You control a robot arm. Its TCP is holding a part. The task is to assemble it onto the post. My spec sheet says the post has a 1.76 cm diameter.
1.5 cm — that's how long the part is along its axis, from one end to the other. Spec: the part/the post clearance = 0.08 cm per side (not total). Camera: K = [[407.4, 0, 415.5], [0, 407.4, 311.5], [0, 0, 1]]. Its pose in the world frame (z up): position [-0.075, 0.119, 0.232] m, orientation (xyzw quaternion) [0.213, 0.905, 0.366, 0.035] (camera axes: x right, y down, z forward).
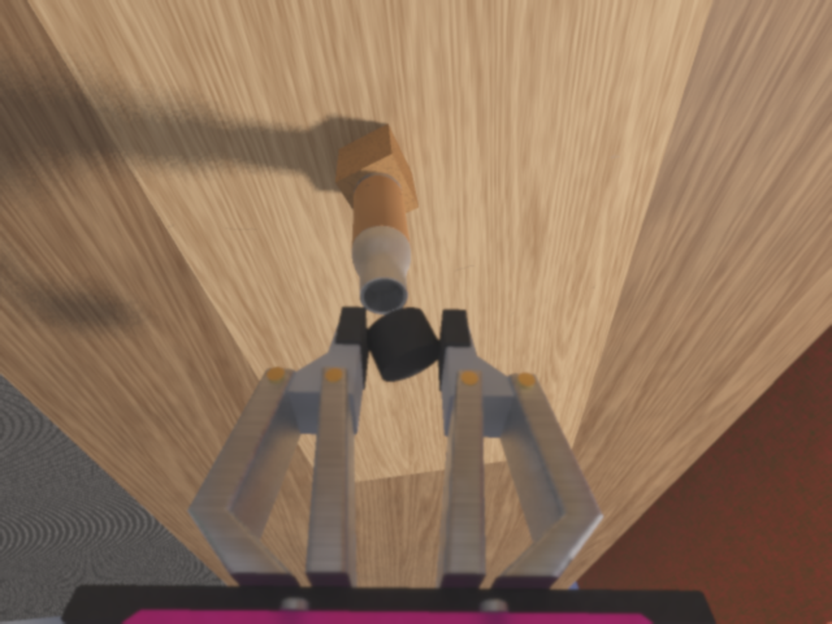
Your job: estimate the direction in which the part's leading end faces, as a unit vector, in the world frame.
[0.20, -0.39, -0.90]

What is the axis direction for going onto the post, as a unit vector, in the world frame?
[0.00, 0.00, -1.00]

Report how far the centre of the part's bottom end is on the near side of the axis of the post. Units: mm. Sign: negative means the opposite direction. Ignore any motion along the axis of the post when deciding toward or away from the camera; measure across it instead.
-2.2

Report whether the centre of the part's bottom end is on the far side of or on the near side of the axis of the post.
far side

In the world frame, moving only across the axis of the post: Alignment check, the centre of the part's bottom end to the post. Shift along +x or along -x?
+x

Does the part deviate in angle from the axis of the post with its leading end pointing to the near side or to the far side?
near side

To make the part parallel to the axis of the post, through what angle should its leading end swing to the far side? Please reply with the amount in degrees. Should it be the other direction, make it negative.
17

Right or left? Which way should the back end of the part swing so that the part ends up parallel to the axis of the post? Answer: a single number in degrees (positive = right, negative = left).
-20
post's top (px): x=383, y=297
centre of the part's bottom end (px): x=394, y=326
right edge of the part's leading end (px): x=423, y=315
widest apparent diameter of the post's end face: 49 px
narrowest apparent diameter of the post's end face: 37 px
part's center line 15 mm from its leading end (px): x=412, y=363
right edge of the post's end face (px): x=408, y=295
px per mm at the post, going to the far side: 2.1
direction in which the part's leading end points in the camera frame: [-0.42, -0.79, 0.45]
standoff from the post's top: 13.0 mm
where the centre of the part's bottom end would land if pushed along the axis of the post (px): x=392, y=301
